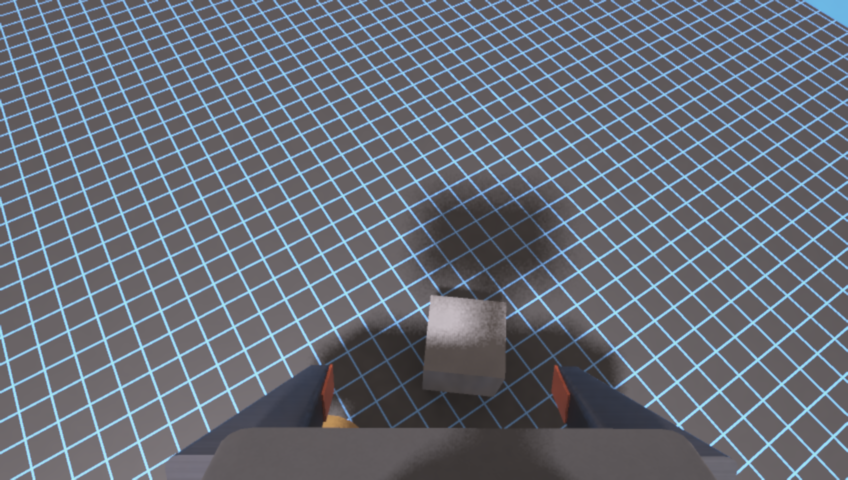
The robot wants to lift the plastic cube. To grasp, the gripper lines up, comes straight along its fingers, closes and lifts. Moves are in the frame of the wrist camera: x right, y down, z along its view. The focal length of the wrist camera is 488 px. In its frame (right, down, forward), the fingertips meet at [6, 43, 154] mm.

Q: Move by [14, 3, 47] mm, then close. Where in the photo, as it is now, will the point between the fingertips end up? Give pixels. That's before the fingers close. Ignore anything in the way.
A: [473, 354]

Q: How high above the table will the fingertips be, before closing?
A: 18 mm

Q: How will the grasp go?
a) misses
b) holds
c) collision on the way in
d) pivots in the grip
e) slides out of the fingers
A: b

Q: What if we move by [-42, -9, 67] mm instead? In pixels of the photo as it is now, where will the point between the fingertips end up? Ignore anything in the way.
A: [343, 315]

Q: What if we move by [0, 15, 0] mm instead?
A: [443, 426]

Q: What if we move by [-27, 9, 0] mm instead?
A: [358, 406]
